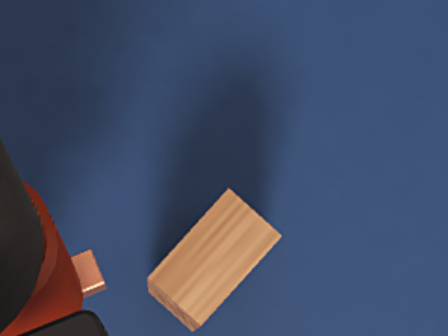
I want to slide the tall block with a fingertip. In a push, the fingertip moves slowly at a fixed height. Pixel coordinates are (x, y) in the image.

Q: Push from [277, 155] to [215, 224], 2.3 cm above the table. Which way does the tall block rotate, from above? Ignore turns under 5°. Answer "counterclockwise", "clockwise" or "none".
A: counterclockwise
